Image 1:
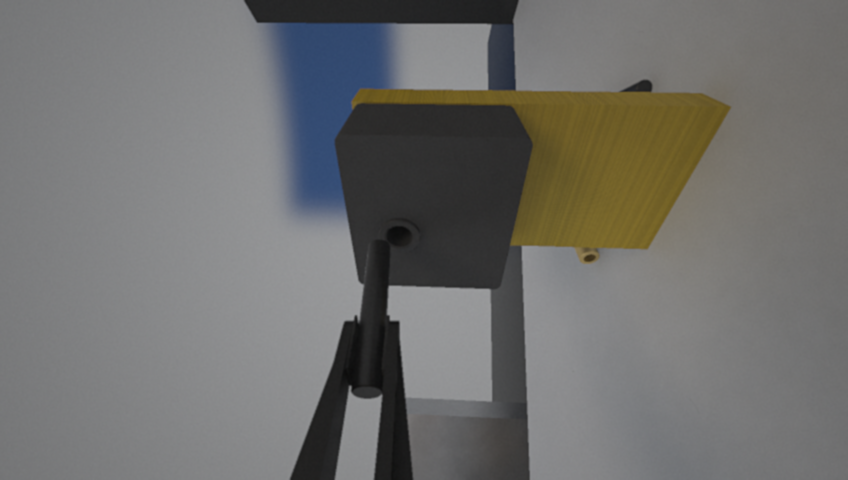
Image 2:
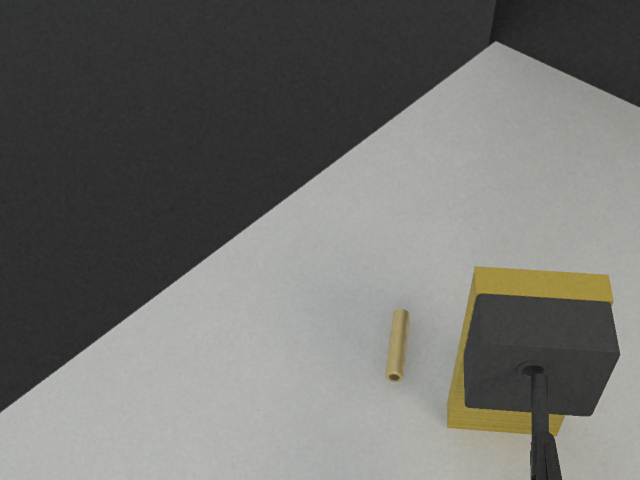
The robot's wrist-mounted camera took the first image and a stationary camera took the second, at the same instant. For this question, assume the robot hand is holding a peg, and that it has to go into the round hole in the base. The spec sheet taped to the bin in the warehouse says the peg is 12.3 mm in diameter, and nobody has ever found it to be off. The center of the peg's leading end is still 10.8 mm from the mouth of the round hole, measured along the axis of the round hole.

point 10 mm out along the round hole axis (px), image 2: [534, 382]

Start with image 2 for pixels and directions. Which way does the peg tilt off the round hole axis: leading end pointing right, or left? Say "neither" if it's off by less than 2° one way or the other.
right

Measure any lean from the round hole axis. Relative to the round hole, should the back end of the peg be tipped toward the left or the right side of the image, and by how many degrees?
Toward the right side, 4.5 degrees
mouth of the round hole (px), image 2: [533, 371]

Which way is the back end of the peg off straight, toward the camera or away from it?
Away from the camera, by 3.5°.
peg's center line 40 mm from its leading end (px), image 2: [540, 425]
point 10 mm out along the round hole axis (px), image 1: [397, 249]
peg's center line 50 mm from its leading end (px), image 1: [372, 326]

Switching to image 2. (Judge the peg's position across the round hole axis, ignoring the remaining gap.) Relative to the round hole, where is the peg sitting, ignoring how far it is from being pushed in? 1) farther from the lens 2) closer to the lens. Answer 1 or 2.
2

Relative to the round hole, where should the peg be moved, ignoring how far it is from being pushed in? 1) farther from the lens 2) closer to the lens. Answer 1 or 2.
1
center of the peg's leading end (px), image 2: [539, 376]
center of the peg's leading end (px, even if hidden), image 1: [379, 246]

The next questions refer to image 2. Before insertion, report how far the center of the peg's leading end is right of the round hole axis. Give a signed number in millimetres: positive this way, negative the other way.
4

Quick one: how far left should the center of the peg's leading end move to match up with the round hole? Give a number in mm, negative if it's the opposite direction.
4
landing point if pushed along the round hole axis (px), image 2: [538, 364]
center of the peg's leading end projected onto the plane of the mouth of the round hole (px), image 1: [382, 234]
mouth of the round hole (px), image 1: [399, 237]

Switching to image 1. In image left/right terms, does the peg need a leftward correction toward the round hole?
No

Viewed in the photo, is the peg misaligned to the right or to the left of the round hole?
Left
